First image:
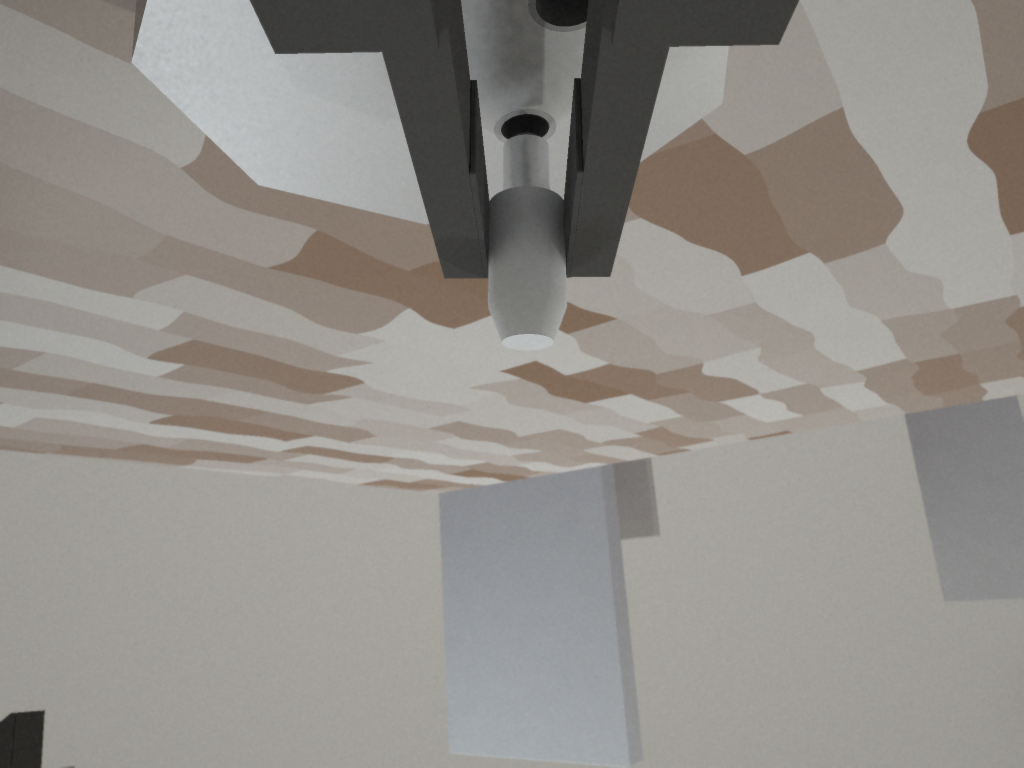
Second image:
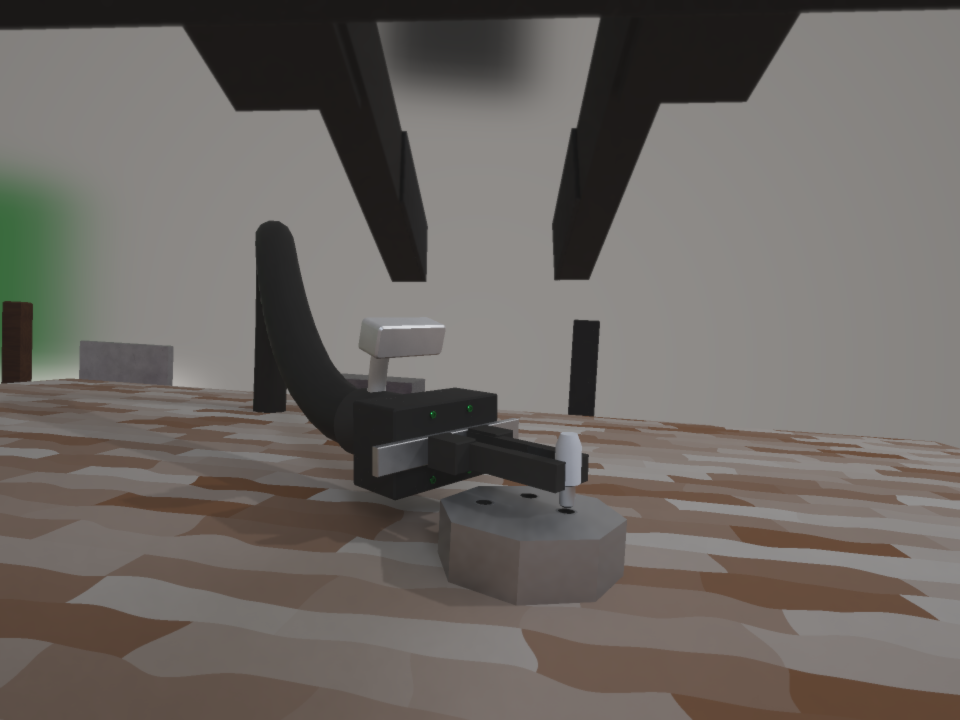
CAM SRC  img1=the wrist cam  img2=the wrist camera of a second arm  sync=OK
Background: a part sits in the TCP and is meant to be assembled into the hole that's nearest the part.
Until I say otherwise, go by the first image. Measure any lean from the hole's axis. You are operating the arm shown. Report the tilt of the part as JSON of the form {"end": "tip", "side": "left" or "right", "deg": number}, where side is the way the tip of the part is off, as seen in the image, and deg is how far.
{"end": "tip", "side": "right", "deg": 3.6}

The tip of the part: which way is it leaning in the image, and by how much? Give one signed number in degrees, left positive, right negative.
-3.6°
